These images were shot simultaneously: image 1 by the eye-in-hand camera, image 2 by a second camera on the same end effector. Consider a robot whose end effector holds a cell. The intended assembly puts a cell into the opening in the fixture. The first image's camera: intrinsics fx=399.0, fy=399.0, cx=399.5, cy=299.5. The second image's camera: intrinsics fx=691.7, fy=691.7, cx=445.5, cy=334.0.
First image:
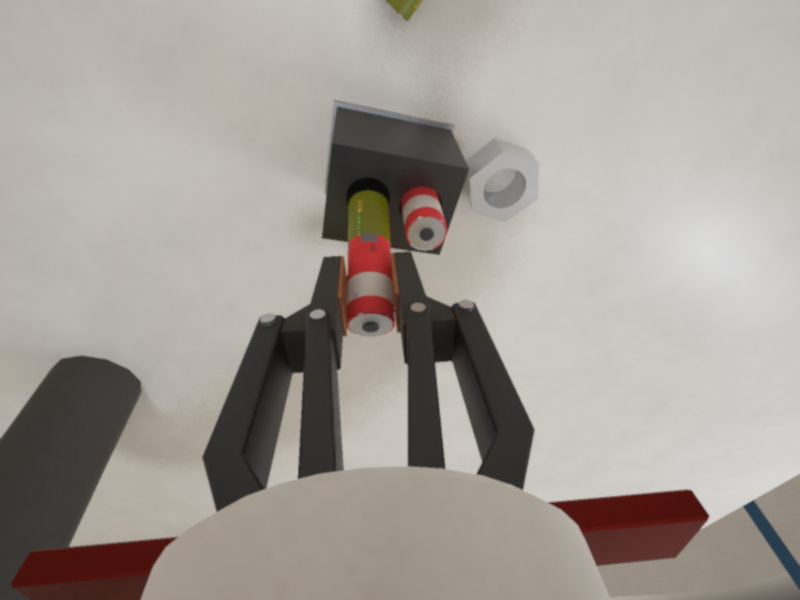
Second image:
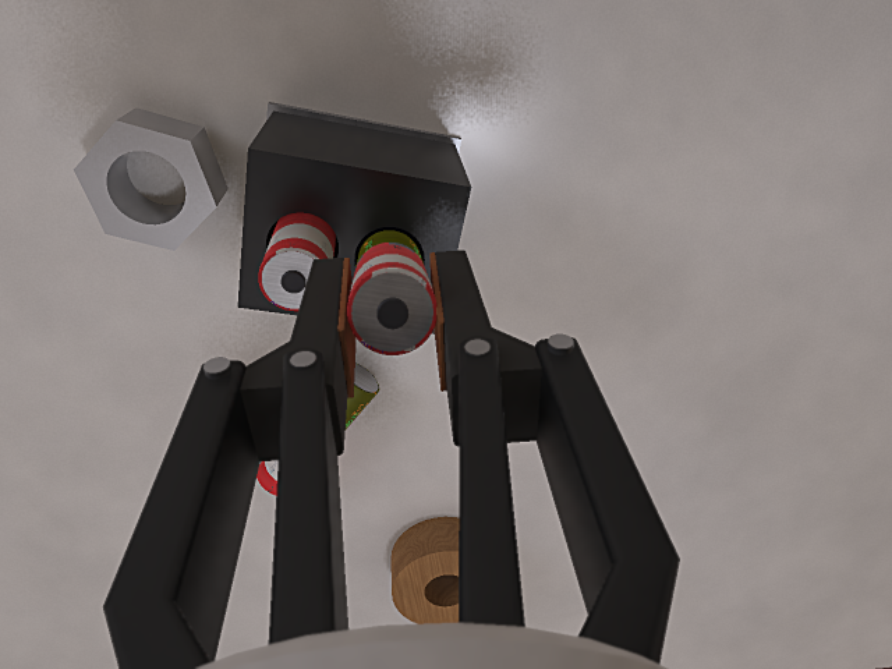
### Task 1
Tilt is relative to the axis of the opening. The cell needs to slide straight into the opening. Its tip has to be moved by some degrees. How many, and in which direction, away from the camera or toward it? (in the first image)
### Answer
13.8 degrees, away from the camera.
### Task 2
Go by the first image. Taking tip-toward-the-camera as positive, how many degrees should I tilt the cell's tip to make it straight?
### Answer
-13.8 degrees
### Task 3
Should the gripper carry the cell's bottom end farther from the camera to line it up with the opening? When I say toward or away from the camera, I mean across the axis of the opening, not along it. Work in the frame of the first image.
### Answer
No
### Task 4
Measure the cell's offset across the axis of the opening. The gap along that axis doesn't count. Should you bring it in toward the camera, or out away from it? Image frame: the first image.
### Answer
In toward the camera
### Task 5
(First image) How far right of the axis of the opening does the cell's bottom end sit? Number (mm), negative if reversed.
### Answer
0.0
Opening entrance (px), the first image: [368, 198]
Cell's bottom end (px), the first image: [368, 205]
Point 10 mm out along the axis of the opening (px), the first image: [368, 208]
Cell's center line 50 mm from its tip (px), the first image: [370, 293]
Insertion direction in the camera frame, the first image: [-0.07, -0.67, 0.74]
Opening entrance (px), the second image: [389, 260]
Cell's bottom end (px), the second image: [389, 261]
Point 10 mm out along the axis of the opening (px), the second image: [390, 273]
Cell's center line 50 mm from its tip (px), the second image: [391, 297]
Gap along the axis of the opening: 4.4 mm
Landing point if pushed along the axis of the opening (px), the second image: [389, 255]
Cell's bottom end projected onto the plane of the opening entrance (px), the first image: [368, 201]
